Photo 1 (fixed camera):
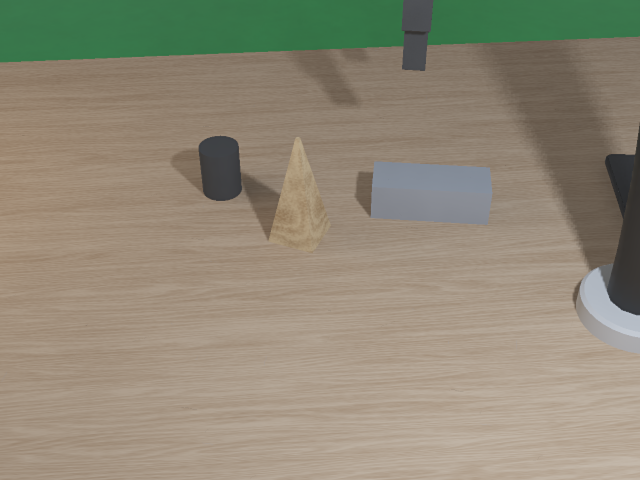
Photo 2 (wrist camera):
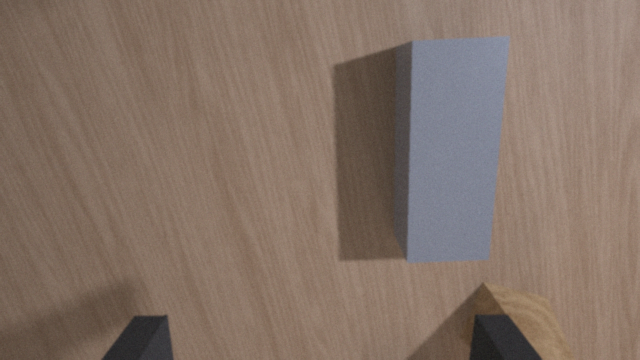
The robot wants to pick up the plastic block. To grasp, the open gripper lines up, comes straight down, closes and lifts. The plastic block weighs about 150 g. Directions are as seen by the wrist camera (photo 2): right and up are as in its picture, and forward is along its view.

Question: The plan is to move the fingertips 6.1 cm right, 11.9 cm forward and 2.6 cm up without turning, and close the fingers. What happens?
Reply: It's held firmly, and lifts cleanly.
